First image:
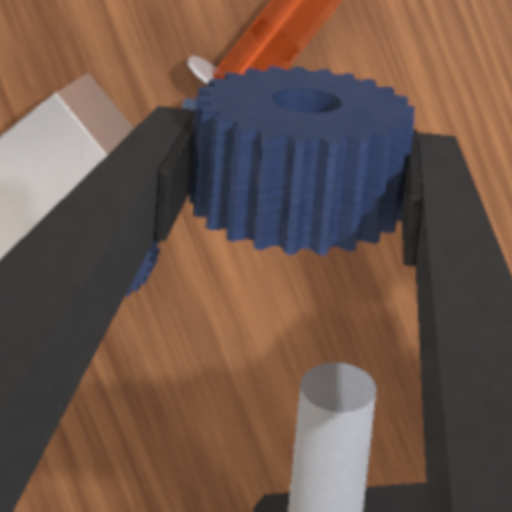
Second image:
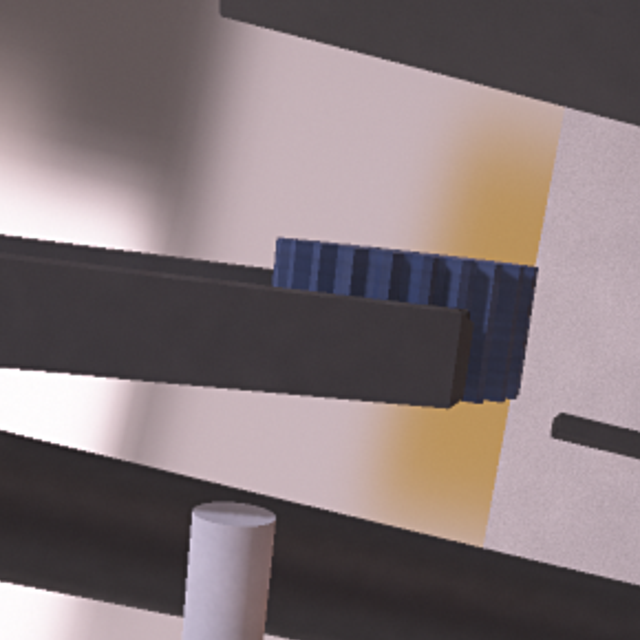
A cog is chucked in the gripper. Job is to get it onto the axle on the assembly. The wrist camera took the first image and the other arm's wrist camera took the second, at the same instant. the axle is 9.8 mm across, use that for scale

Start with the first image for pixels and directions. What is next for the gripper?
Shift the cog 8.0 mm to the right and 17.0 mm nearer to the camera. Then slide it straight on.
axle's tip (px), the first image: [338, 386]
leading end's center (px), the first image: [297, 200]
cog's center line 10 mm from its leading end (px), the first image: [303, 135]
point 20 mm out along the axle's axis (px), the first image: [353, 242]
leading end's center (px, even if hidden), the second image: [391, 378]
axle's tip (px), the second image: [234, 513]
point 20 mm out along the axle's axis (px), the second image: [250, 344]
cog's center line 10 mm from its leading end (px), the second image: [401, 296]
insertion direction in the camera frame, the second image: [-0.11, 0.97, 0.22]
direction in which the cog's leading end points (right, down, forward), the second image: [-0.11, 0.97, 0.22]
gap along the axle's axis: 16.9 mm
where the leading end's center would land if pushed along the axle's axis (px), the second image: [374, 510]
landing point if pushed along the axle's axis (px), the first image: [287, 307]
